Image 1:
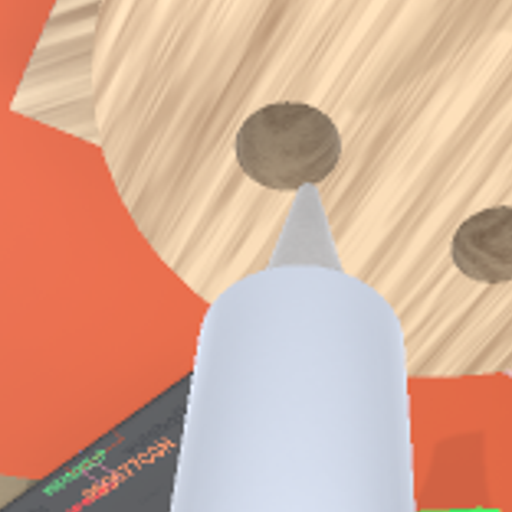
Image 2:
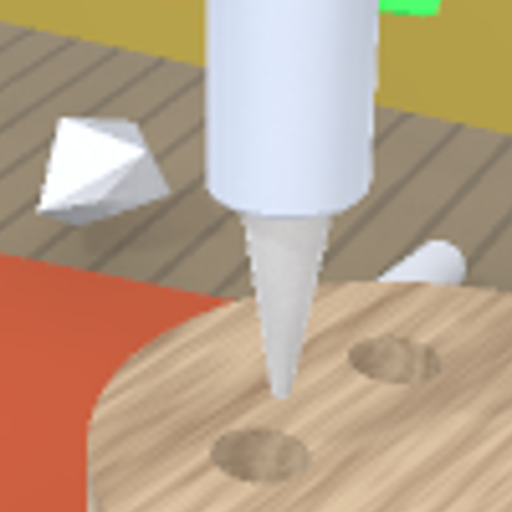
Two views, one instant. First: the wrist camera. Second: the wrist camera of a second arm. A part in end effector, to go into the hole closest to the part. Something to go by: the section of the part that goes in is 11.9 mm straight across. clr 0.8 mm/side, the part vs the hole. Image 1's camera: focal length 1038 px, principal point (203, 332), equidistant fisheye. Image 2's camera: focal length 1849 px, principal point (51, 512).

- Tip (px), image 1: (307, 191)
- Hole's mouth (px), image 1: (288, 147)
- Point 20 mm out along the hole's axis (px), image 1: (291, 242)
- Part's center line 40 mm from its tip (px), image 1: (297, 426)
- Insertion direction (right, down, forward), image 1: [0.04, -0.67, 0.74]
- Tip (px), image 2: (281, 394)
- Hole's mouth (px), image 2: (260, 455)
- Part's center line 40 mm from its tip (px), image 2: (290, 98)
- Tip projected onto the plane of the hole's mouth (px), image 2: (275, 457)
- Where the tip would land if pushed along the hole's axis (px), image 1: (305, 147)

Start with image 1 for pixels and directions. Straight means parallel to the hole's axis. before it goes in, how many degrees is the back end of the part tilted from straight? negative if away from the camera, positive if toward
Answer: +3.5°

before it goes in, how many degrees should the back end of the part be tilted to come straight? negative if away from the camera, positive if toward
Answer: -3.5°

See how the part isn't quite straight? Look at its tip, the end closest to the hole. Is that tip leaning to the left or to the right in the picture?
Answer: Right

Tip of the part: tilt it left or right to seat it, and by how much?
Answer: Left by 2.9°
